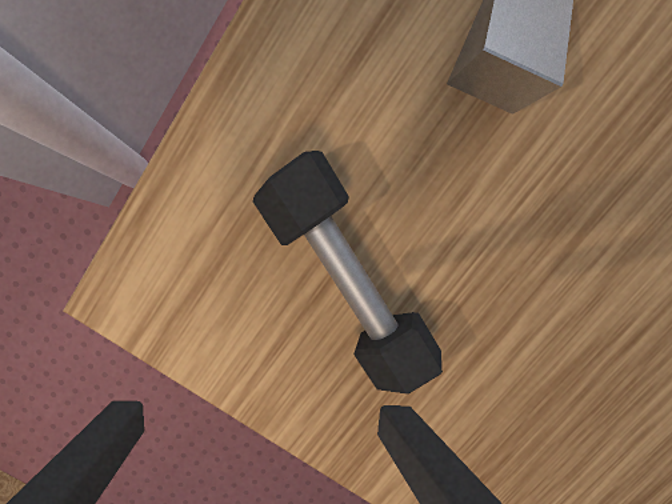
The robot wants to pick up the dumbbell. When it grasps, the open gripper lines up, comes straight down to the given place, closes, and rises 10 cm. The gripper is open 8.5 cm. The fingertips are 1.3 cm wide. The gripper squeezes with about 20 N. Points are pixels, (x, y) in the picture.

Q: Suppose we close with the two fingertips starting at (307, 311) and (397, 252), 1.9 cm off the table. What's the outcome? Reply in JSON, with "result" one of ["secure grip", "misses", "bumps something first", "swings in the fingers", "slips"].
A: {"result": "secure grip"}
